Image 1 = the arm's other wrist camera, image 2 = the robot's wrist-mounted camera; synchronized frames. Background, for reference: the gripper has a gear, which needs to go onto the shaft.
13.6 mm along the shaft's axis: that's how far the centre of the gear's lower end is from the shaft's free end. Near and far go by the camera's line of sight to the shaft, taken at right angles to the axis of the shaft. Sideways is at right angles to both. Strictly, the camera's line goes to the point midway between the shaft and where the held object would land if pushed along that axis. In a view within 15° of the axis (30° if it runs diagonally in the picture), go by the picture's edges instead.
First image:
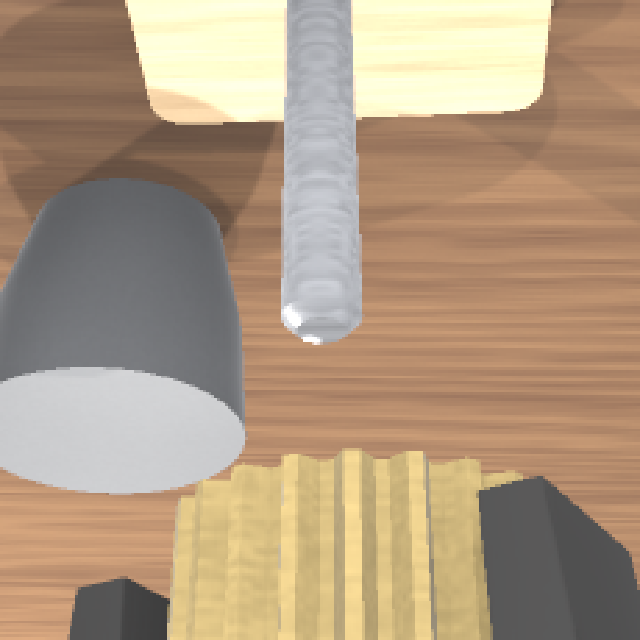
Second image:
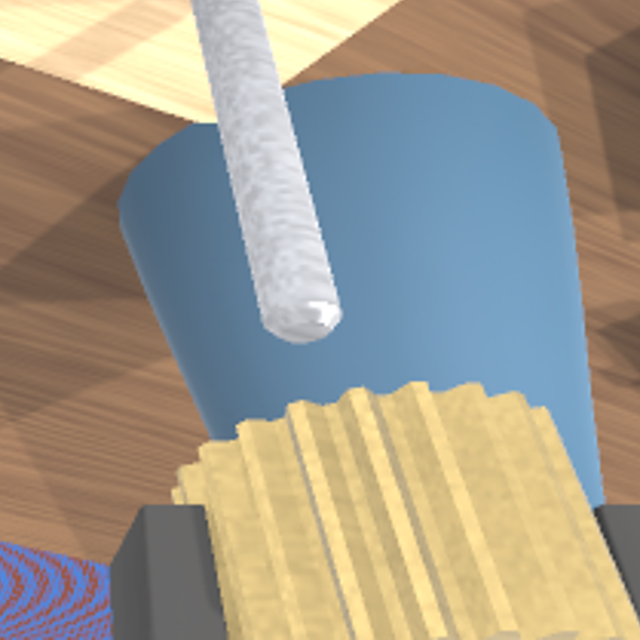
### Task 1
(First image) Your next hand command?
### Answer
Swing the gear's rear end 4° toward the viewer, pivoting on its leading end. Move the gear 3.2 mm to the left and 4.6 mm toward the viewer. Then guide it straight on.

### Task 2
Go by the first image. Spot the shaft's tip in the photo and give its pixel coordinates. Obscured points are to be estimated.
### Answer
(321, 330)

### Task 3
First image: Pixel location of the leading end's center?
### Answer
(365, 519)

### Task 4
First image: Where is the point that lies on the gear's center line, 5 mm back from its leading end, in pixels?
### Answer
(367, 588)

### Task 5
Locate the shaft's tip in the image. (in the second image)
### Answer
(305, 332)

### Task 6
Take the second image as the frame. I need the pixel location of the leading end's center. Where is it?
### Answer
(359, 466)

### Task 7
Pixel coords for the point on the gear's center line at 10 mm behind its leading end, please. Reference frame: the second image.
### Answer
(402, 601)

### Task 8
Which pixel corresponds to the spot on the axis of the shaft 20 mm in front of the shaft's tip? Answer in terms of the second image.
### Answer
(365, 574)

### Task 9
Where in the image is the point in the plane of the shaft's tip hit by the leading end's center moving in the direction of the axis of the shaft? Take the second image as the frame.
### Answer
(317, 304)

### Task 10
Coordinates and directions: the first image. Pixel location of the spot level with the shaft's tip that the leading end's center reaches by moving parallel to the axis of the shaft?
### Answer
(360, 357)

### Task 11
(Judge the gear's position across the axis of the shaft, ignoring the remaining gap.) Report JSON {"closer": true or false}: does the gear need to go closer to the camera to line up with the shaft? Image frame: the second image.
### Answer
{"closer": false}

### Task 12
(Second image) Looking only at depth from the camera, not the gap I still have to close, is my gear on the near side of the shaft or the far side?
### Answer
It's on the near side.
